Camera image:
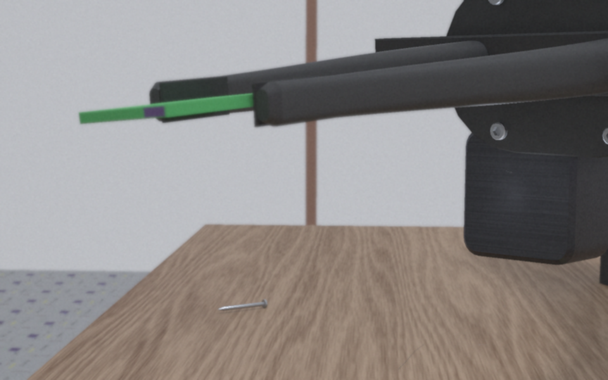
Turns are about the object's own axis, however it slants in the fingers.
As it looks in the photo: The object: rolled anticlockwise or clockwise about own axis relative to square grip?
anticlockwise

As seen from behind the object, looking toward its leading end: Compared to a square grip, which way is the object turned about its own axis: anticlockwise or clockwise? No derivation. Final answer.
clockwise

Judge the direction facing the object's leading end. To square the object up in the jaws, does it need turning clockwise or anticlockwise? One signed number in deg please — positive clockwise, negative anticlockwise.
4

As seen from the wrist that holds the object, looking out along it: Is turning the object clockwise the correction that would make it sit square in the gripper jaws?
no
